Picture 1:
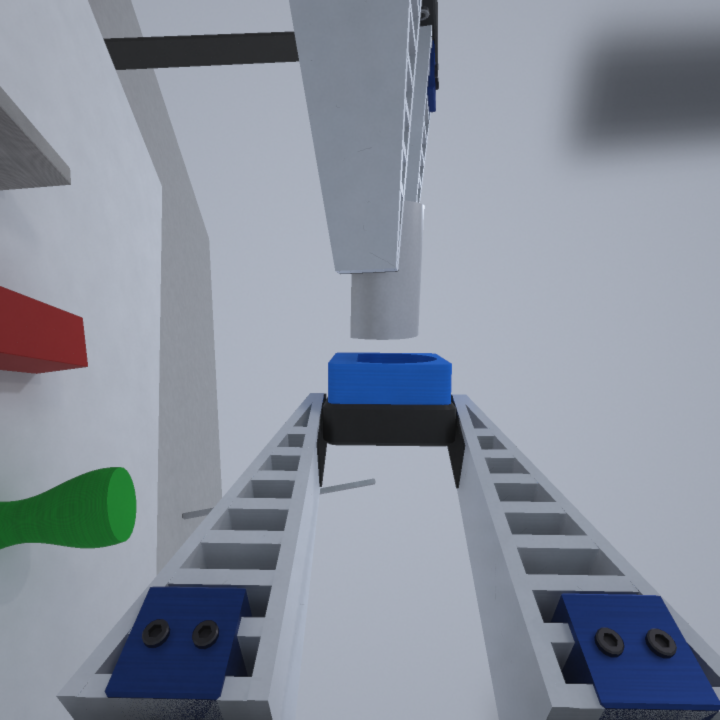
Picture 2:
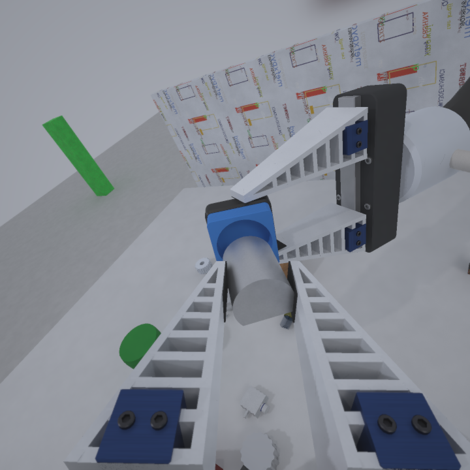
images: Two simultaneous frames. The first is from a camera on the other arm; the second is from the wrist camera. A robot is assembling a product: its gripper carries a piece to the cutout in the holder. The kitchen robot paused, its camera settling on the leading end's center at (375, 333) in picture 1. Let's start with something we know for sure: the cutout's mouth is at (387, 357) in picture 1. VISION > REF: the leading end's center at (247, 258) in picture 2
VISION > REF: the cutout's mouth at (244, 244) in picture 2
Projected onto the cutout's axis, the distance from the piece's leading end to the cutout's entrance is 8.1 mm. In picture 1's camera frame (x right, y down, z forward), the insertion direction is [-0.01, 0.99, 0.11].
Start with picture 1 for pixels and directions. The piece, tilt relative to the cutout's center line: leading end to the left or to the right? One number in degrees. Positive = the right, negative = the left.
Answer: -1.1

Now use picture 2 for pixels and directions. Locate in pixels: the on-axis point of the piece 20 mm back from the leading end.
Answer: (255, 279)

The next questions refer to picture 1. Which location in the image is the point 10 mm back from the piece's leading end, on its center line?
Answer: (375, 302)

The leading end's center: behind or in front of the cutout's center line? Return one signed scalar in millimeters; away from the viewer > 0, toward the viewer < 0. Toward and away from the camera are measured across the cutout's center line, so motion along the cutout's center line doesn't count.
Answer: 0

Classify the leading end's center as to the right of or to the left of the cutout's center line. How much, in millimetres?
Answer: 4 mm left

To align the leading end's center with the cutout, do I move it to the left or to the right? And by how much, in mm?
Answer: 4 mm right

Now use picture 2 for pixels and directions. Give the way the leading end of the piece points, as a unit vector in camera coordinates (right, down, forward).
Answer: [-0.14, -0.45, 0.88]

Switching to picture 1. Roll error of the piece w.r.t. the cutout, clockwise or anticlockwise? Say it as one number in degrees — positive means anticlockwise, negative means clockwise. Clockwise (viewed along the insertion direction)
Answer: 2.2

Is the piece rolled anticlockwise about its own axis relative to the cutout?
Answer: yes

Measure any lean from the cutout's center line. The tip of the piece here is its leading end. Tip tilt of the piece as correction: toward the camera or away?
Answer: As correction, the tip should be tilted 5.2° toward the camera.

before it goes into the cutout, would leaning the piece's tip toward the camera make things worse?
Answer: no

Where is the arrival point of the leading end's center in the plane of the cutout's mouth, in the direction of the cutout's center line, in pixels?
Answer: (374, 357)

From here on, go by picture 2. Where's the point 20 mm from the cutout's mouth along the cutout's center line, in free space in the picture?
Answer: (248, 264)

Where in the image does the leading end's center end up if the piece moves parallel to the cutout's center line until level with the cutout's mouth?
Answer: (246, 250)

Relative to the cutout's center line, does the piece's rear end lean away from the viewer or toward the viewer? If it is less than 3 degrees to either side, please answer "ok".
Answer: ok
